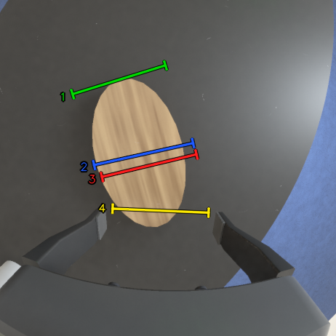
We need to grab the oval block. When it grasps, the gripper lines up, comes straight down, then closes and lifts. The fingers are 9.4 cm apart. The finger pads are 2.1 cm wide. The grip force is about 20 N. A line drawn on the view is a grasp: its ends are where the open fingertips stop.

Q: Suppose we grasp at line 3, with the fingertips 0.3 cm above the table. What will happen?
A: It's held firmly, and lifts cleanly.
